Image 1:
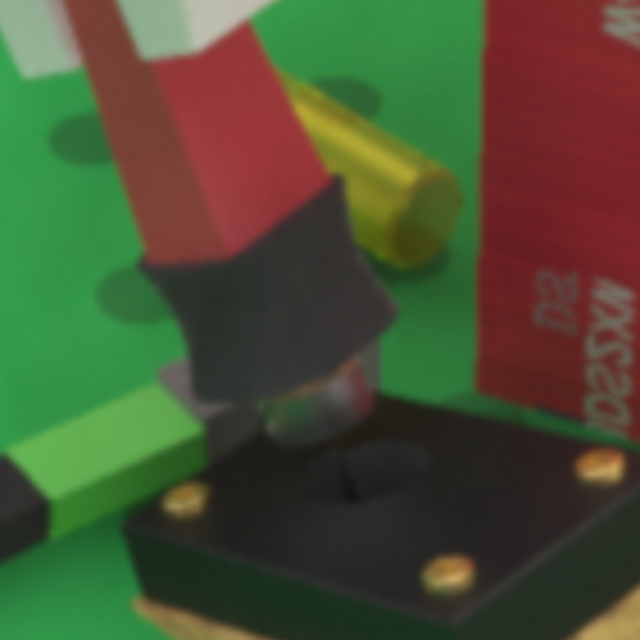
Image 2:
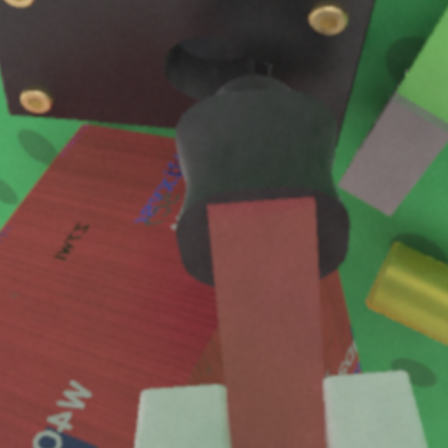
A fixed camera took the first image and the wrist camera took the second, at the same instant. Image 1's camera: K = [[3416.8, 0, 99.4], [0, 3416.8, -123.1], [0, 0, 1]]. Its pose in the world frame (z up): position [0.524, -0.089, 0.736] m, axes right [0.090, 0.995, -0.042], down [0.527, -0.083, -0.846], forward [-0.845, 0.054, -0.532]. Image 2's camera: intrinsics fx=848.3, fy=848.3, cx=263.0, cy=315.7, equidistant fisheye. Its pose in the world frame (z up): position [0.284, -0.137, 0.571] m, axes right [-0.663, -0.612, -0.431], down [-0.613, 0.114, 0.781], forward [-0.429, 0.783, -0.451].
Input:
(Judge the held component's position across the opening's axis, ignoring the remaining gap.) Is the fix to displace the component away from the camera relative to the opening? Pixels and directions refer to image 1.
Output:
No
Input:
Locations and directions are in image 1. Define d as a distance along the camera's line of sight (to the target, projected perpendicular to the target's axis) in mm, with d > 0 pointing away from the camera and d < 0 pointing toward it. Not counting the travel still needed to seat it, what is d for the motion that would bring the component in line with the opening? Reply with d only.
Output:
-6.1
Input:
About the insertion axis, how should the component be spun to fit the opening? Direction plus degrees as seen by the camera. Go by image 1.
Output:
CW 8°
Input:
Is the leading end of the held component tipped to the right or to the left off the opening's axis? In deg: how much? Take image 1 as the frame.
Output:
Right, 6°
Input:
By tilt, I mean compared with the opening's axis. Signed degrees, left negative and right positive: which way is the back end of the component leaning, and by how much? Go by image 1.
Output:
-6°
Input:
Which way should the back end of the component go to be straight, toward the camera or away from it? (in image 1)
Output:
Toward the camera, by 5°.
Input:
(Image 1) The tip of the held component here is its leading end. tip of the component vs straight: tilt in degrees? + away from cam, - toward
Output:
-5°
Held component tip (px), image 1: [325, 420]
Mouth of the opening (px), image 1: [367, 471]
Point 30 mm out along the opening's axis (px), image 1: [288, 210]
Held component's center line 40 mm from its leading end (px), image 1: [179, 77]
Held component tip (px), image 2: [253, 102]
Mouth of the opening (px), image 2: [209, 69]
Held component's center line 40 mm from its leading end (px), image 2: [273, 368]
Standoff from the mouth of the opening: 4.1 mm
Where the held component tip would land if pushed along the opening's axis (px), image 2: [255, 81]
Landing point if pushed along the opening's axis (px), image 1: [335, 455]
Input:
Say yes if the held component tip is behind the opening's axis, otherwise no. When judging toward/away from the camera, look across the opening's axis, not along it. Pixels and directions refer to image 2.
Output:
Yes
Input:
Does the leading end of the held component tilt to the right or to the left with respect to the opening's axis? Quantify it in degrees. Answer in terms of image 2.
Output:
Left, 7°
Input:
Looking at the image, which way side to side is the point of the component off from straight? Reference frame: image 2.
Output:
Left
